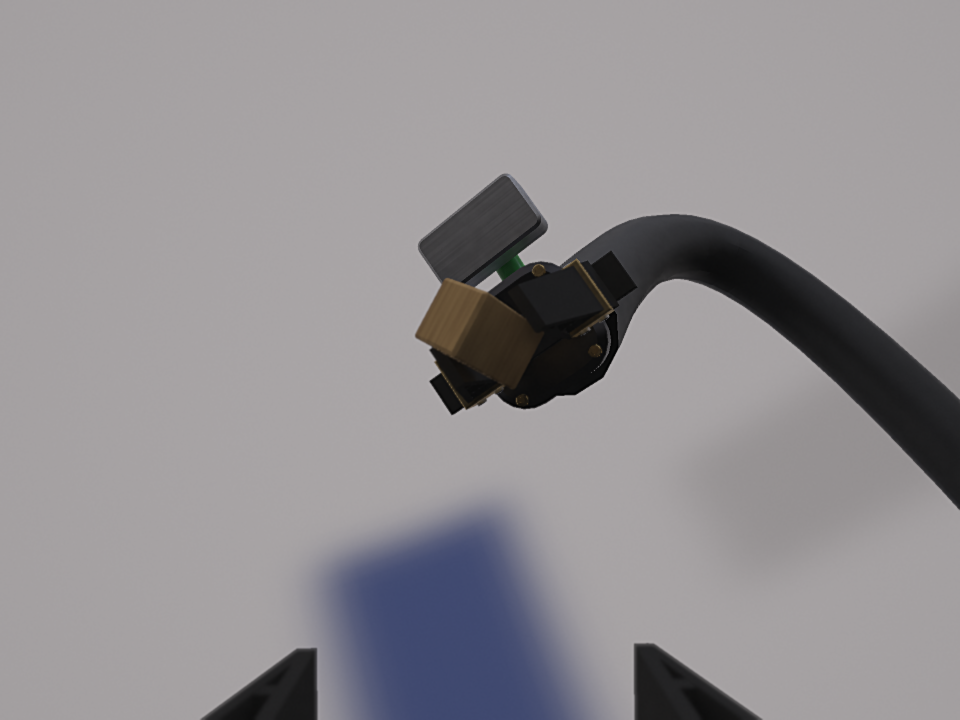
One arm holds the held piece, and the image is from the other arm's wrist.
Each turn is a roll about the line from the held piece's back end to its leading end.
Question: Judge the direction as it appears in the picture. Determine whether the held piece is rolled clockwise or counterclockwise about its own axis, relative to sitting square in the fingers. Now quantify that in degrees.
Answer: 30° counterclockwise
